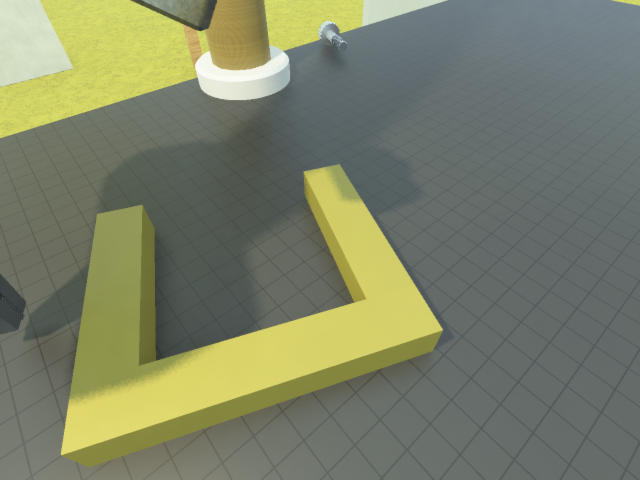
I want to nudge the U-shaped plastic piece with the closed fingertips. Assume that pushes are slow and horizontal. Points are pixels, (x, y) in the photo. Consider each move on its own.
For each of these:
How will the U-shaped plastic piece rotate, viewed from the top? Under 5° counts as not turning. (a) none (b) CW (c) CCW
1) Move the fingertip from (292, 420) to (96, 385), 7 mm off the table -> b
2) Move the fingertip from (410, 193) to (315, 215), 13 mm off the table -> c
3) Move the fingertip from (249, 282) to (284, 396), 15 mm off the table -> a
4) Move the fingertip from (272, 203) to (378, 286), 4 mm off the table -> b
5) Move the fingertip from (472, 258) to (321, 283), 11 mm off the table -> a
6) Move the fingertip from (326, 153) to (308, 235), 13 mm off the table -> b
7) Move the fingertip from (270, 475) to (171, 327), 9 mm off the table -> b
